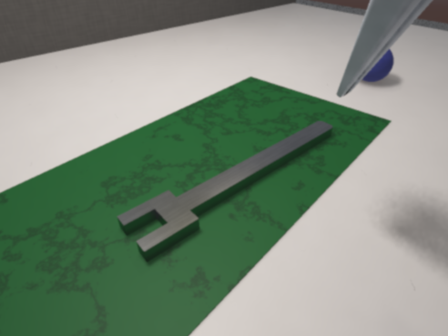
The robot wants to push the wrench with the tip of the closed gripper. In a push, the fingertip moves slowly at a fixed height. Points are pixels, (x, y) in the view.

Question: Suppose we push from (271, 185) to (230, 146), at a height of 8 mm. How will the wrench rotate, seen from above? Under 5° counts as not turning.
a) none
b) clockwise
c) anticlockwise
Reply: c
